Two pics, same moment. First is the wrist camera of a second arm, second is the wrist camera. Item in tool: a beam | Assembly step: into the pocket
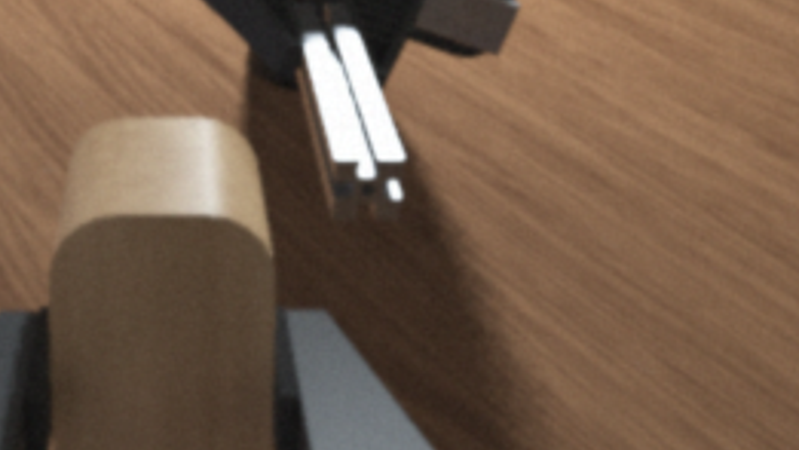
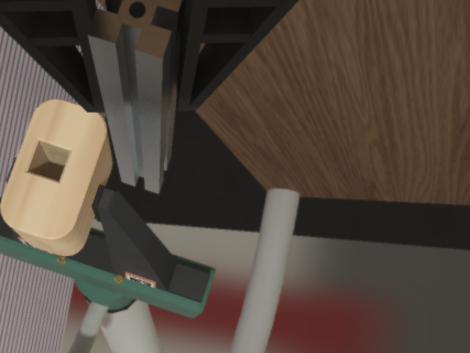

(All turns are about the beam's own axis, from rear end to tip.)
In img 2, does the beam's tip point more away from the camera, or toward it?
away

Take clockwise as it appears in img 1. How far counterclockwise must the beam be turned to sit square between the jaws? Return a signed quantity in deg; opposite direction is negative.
-19
